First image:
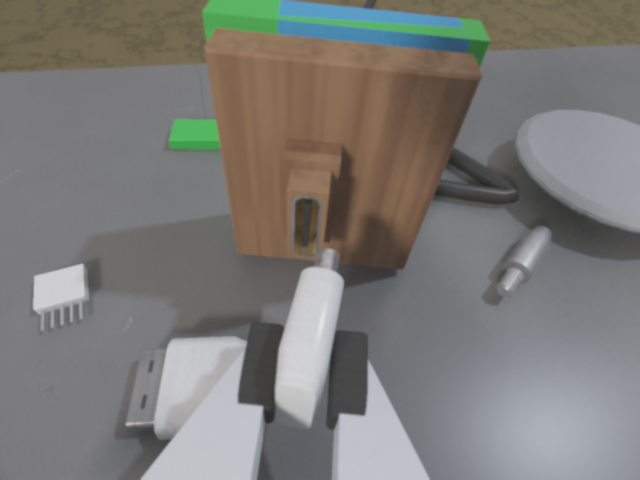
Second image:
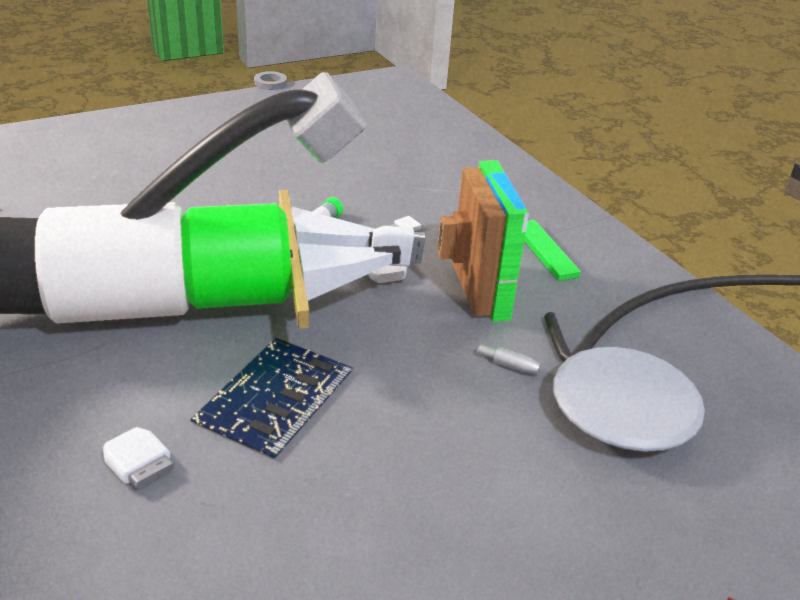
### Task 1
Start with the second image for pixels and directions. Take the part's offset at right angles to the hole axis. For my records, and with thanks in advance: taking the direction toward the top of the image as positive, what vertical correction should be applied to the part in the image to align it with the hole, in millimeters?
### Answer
+6 mm
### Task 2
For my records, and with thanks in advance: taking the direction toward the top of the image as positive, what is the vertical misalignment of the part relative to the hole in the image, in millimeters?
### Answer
-6 mm
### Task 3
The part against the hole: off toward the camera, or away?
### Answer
toward the camera
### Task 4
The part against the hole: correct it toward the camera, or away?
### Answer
away
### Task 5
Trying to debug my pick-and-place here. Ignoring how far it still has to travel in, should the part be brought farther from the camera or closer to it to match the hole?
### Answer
Farther
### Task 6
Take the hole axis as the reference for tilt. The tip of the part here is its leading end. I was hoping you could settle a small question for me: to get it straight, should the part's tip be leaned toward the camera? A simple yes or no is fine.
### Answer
No
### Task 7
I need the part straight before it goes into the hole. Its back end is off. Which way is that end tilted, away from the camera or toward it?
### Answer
Away from the camera.
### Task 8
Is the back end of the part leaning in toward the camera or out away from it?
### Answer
away
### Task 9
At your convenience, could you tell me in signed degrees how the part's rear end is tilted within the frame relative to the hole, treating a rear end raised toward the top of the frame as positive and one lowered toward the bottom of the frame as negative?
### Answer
+7°
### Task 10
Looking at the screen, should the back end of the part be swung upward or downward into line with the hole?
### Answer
downward
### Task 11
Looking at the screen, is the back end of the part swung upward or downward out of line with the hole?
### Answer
upward
